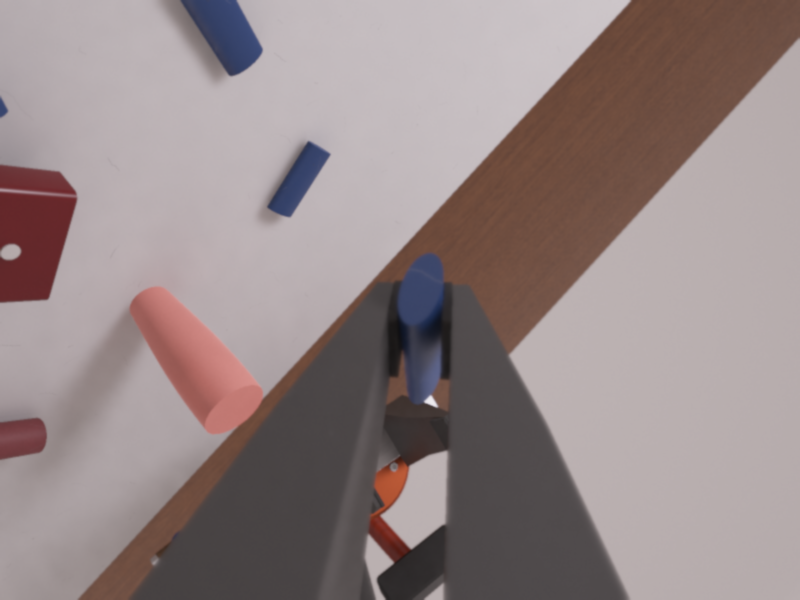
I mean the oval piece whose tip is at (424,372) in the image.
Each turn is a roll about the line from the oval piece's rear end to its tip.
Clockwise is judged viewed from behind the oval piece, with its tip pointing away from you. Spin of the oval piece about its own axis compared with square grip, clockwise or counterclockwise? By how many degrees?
Clockwise, 11.5°
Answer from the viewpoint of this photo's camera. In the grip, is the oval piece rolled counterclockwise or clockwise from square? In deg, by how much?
Clockwise, 11.5°
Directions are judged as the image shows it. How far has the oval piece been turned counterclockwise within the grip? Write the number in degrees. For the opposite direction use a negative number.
-11.5
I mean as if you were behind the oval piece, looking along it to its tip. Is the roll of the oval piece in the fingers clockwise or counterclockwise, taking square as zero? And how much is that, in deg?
Clockwise, 11.5°
